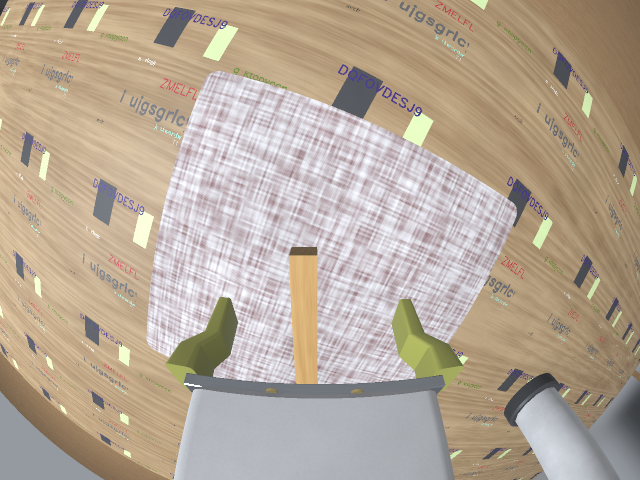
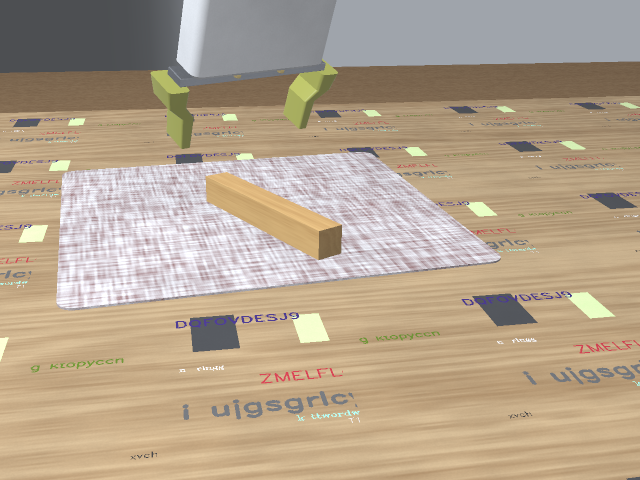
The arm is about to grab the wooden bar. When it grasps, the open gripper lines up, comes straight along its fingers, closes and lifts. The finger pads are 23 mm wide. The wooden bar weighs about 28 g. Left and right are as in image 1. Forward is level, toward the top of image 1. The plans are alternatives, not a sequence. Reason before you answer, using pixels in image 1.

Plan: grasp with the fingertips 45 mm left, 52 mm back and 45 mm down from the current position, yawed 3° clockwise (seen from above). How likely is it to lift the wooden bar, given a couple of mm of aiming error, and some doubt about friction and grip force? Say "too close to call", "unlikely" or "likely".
Open fingertips: (205, 332) and (315, 343)
Their height above the table: 11 mm
Way in: a finger hits the wooden bar at (317, 364).
Answer: unlikely

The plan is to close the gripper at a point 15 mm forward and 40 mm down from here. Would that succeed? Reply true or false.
Open fingertips: (248, 261) and (381, 263)
Their height above the table: 16 mm
Way in: clear.
The fingers overlap it by 8 mm from their tips.
Width at the pads: 18 mm
Once gripped, the pads press on it head-on.
Weight: about 28 g
Center of mass: (305, 333)
The pads can hold that.
Answer: true

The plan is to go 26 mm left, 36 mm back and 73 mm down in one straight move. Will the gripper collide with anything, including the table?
Path of the gripper's tip: (314, 314) to (284, 306)
Height above the table: 56 mm to -16 mm
After 63 mm, a finger hits the table at (348, 317).
Answer: Yes

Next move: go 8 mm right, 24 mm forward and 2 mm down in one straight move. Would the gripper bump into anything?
Path of the gripper's tip: (314, 314) to (330, 272)
Height above the table: 56 mm to 54 mm
Nothing is in the way.
Answer: No.

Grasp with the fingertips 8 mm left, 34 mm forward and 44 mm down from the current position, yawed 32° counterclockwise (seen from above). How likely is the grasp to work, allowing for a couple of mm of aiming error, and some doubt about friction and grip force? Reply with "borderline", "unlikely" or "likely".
Open fingertips: (248, 266) and (362, 198)
Their height above the table: 12 mm
Way in: clear.
The fingers overlap it by 12 mm from their tips.
They meet a corner or a slope.
That's too steep for friction to hold.
Answer: unlikely

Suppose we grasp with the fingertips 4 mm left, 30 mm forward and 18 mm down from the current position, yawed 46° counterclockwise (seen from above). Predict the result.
Open fingertips: (258, 300) and (366, 195)
Their height above the table: 38 mm
Way in: clear.
Between the pads: nothing. They close 16 mm short of it.
Answer: The fingers miss it, and close on air.
